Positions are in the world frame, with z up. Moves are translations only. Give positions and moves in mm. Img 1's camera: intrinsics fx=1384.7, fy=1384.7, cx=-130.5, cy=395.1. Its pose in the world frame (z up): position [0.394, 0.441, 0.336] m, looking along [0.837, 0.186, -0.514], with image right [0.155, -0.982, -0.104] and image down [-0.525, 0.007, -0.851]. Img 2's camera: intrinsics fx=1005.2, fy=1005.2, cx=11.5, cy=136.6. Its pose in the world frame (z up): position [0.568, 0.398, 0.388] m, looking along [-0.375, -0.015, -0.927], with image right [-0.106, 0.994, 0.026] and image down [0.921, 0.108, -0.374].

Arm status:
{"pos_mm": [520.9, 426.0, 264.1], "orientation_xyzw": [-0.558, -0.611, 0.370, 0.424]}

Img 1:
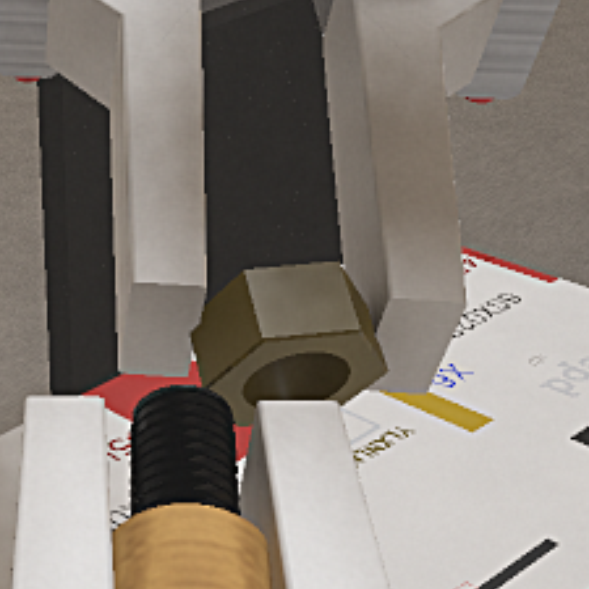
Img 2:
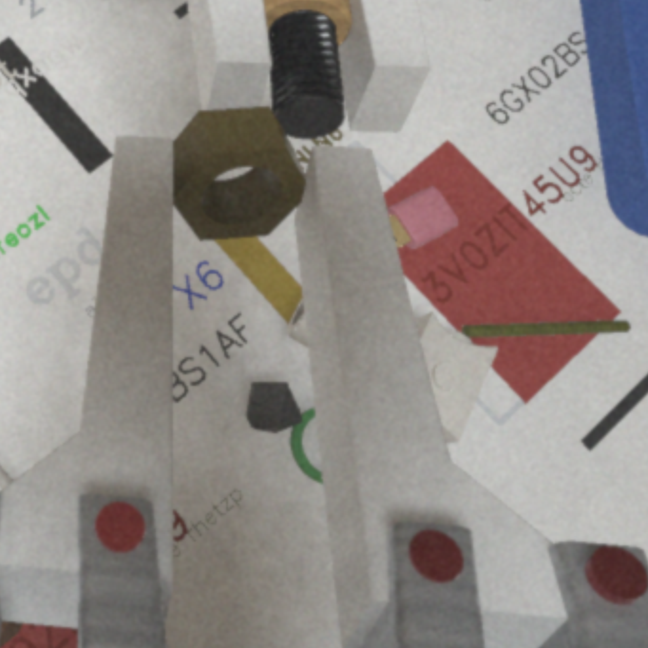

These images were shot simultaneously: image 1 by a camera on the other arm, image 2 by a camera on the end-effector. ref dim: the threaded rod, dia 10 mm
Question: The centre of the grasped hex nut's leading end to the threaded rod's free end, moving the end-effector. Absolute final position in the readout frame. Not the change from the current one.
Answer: [514.8, 437.3, 264.0]
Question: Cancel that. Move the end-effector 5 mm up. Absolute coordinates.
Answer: [520.9, 426.0, 269.1]
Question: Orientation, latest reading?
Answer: [-0.558, -0.611, 0.370, 0.424]
